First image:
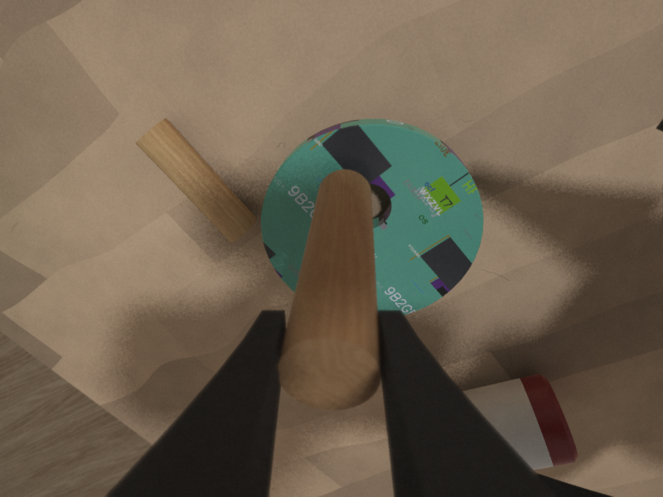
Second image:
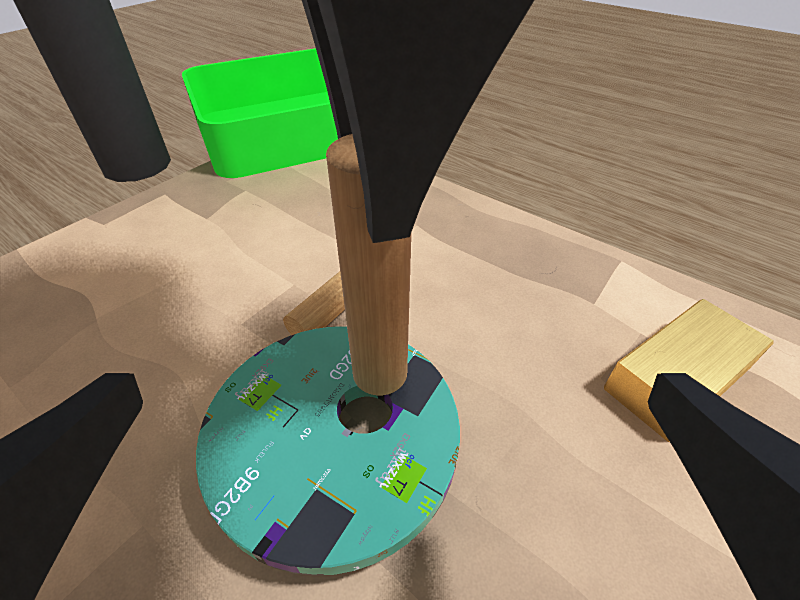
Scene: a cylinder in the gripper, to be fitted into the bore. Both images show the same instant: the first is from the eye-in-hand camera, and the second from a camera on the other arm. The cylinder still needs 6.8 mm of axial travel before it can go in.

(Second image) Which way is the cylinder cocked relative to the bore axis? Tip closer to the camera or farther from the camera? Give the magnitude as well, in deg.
Farther, 1°

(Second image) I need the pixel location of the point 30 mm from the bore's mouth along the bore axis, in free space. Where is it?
(358, 348)

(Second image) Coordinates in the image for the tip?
(380, 371)

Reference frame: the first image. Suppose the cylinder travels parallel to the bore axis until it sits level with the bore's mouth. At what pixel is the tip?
(345, 186)

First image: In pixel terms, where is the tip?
(344, 194)

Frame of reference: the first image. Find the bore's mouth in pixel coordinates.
(365, 206)

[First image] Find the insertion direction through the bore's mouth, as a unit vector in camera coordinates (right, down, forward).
[0.08, -0.52, 0.85]

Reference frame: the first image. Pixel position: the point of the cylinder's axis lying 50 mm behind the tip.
(336, 286)

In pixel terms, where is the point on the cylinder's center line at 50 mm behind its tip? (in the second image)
(374, 250)

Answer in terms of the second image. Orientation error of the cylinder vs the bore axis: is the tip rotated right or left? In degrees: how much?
0°

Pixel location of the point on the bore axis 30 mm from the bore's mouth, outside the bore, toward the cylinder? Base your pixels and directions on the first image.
(365, 251)

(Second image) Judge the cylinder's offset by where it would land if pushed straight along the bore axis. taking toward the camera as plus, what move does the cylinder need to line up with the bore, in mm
+8.5 mm

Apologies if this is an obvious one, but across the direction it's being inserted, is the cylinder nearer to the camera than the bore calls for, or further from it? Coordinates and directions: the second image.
further

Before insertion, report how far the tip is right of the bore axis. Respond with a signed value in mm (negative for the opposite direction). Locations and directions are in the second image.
5.7

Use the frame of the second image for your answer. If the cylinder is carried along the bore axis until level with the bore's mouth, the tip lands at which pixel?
(380, 384)

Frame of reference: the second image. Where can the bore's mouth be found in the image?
(364, 407)
